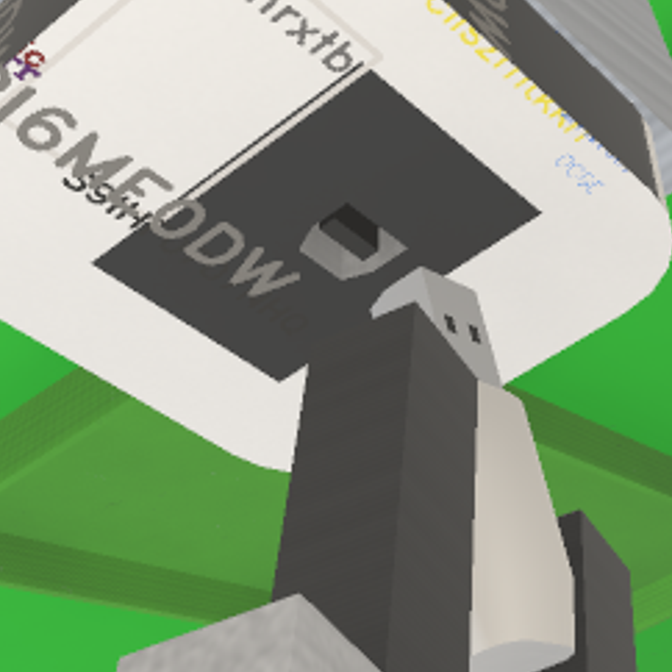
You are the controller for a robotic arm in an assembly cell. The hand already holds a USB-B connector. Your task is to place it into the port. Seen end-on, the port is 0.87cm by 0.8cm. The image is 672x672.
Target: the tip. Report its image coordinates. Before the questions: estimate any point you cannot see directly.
[418, 295]
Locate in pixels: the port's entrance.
[348, 245]
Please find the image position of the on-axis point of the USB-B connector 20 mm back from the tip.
[469, 490]
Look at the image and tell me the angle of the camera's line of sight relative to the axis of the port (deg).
45
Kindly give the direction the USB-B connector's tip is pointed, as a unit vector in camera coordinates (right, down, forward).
[-0.25, -0.81, 0.53]
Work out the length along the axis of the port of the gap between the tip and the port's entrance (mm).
11.9
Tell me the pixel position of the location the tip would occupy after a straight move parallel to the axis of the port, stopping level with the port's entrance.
[415, 207]
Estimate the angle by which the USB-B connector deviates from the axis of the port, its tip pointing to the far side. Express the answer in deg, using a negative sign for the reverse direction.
-12
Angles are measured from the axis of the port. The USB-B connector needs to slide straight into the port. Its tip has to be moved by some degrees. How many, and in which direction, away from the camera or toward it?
12 degrees, away from the camera.
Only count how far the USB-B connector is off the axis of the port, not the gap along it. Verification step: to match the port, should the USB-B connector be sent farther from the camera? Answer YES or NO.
YES
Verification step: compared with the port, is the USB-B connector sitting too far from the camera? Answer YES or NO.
NO
